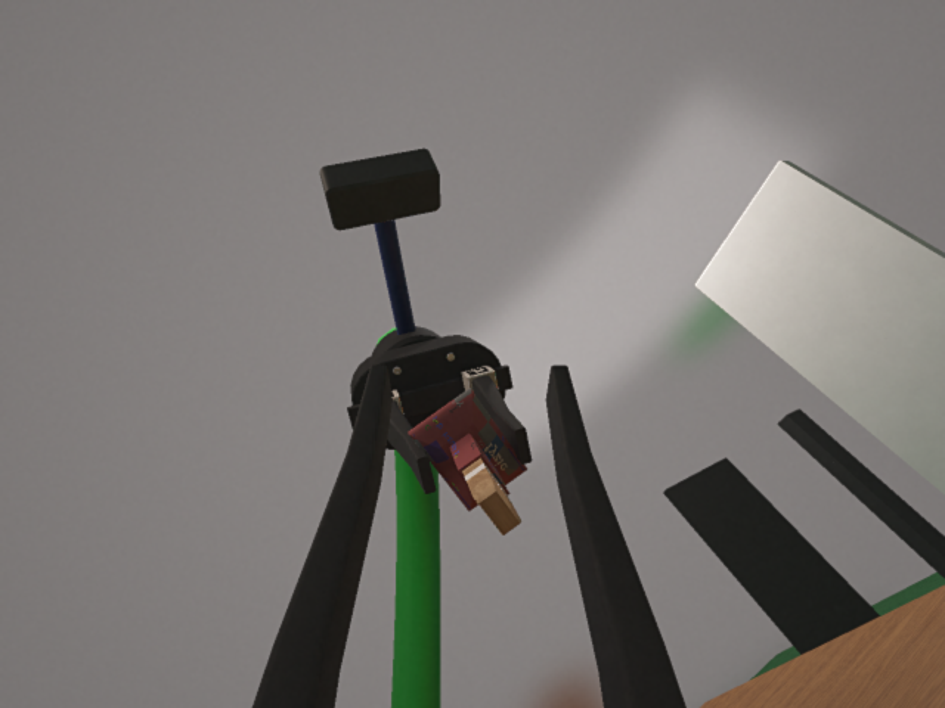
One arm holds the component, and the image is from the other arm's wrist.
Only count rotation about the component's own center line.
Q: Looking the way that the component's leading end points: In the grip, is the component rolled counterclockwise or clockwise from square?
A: clockwise

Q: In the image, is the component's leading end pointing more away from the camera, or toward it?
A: toward
